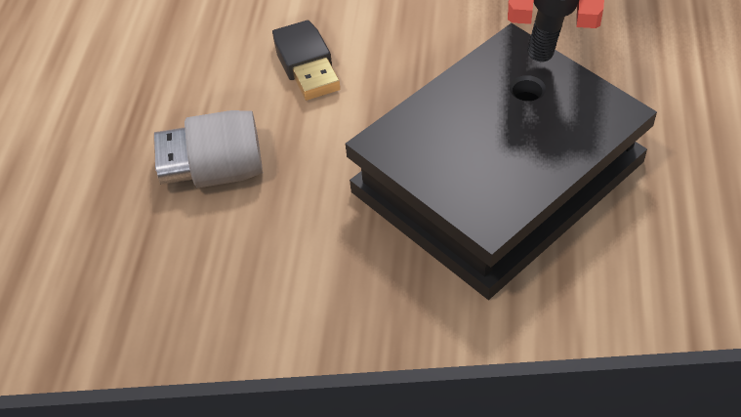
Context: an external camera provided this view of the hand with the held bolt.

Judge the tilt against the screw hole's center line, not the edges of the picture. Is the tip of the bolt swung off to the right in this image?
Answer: No.
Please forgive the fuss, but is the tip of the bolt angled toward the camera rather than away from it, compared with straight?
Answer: No
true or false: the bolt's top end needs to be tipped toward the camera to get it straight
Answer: false
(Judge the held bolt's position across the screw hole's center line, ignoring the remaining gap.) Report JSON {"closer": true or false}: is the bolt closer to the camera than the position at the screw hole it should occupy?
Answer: {"closer": false}
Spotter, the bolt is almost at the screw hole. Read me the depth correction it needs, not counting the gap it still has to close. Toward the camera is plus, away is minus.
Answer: +10.2 mm
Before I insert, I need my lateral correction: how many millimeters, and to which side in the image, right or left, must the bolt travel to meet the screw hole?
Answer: 2.6 mm, left
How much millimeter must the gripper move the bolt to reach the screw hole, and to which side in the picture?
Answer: 2.6 mm to the left
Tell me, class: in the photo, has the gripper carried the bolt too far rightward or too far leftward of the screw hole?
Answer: It has carried it too far rightward.
